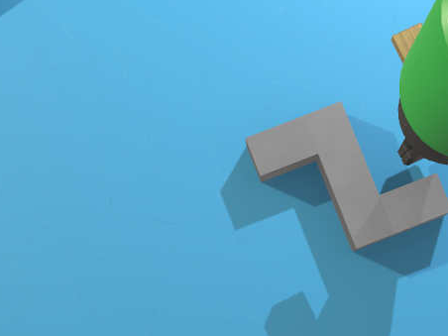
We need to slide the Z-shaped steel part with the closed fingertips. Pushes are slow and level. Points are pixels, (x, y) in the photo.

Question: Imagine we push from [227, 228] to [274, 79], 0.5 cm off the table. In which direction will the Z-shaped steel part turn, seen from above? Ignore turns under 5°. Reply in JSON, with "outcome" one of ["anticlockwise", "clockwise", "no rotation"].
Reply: {"outcome": "clockwise"}
